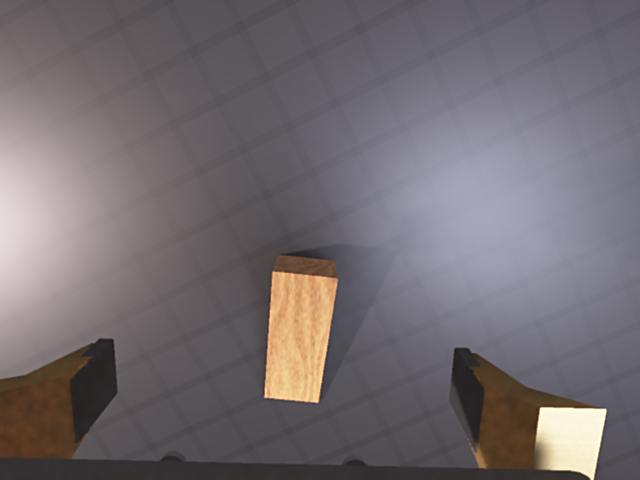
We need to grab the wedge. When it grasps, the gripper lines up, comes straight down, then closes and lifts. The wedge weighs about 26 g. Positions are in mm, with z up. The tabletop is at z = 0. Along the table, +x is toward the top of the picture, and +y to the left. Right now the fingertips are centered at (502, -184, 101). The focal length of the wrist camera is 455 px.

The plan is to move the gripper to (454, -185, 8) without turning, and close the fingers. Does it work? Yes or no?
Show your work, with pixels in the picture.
Open fingertips: (203, 363) and (399, 368)
Their height above the table: 8 mm
Way in: clear.
The fingers overlap it by 6 mm from their tips.
Width at the pads: 29 mm
Once gripped, the pads press on it head-on.
Weight: about 26 g
Center of mass: (300, 318), 28 mm horizontally from the middle of where it's gripped
The pads can hold that.
Answer: Yes
